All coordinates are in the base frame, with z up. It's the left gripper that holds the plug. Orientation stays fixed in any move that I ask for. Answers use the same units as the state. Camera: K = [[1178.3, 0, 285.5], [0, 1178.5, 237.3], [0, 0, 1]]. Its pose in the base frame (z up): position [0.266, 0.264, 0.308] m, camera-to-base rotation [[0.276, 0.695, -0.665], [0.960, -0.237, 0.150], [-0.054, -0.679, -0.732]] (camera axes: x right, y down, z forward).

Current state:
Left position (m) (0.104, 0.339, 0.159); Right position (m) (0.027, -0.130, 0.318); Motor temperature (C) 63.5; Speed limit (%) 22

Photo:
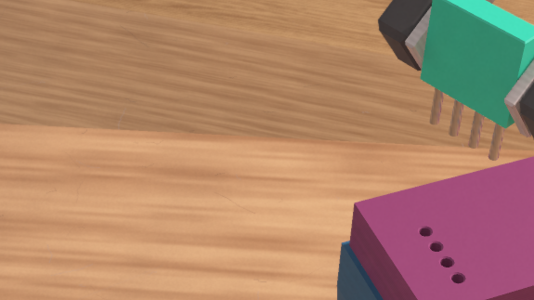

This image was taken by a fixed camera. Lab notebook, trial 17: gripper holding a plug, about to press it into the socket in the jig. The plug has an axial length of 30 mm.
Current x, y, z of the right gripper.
(0.027, -0.130, 0.318)

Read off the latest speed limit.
22%

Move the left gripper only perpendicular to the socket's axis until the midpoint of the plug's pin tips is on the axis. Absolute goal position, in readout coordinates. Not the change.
(0.106, 0.338, 0.159)

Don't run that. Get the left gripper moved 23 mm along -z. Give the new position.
(0.104, 0.339, 0.136)
